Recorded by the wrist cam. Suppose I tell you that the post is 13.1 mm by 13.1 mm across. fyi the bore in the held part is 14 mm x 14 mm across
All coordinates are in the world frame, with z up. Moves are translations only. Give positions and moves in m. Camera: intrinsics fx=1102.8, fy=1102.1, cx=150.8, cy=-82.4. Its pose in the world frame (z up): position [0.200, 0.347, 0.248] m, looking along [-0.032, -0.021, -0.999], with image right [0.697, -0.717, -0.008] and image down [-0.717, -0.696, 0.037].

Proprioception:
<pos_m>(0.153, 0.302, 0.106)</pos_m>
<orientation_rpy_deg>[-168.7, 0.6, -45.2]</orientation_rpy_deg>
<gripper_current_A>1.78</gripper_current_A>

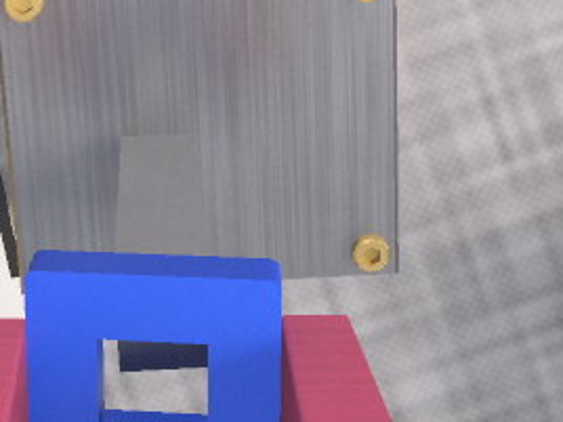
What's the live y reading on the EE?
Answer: 0.302

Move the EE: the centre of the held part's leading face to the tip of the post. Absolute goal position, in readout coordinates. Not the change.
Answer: (0.156, 0.303, 0.101)

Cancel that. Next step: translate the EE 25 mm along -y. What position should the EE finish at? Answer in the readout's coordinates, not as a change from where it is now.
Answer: (0.153, 0.277, 0.106)

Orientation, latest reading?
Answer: [-168.7, 0.6, -45.2]
